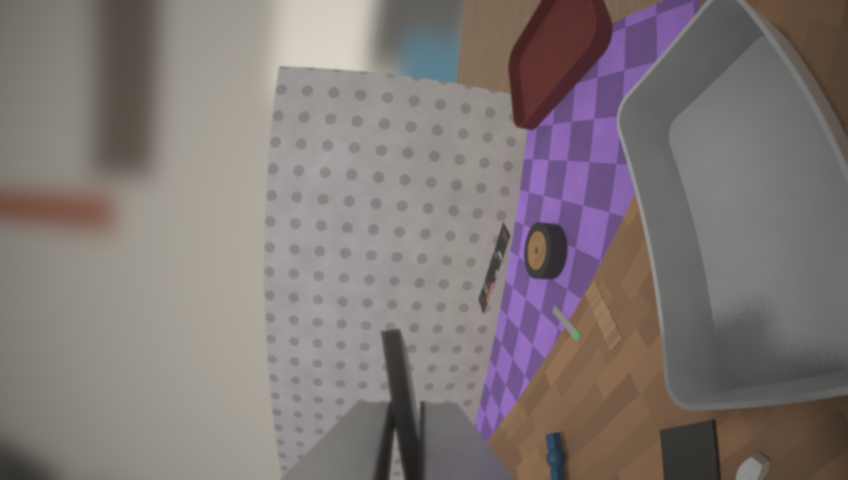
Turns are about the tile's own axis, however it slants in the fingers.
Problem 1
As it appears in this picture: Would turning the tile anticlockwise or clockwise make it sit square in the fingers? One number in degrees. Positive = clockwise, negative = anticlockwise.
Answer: 9
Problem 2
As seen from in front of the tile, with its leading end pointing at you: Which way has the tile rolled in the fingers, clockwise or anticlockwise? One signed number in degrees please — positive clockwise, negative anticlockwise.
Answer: 9
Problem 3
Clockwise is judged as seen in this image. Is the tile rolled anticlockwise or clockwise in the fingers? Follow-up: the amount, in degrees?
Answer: anticlockwise, 9 degrees
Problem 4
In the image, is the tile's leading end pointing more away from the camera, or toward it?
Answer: away
